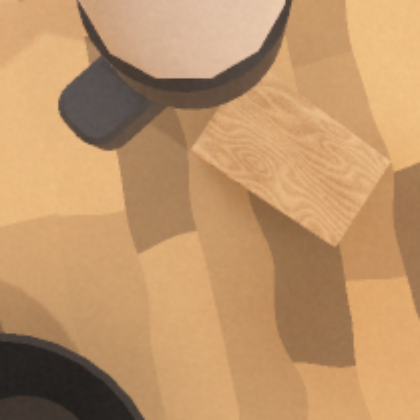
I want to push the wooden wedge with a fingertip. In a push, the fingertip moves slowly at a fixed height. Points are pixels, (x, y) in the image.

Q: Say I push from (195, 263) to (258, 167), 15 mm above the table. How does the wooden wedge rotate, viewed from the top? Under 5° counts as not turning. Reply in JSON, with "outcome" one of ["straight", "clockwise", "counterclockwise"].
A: {"outcome": "straight"}
